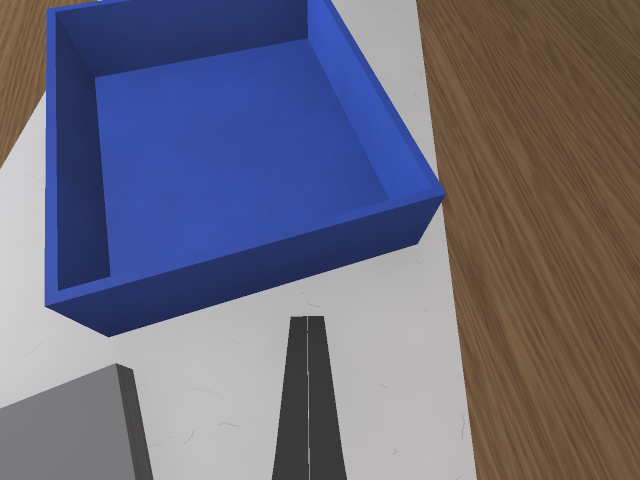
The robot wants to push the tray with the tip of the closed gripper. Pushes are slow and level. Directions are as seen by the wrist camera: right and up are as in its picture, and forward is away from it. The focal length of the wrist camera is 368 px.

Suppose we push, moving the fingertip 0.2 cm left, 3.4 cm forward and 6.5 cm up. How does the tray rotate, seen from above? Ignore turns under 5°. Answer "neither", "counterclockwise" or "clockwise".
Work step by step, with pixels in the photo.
The push goes from (307, 325) to (306, 181).
In the photo, it goes mostly up.
The center of mass is at (229, 134). Projected to the push's height, it's at (232, 145).
The push's line passes right of the center of mass.
Pushing up, right of the center of mass, turns it counterclockwise.
Answer: counterclockwise

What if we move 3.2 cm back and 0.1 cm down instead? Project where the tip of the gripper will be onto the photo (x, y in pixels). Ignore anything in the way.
(304, 350)

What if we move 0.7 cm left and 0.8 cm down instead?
(290, 344)
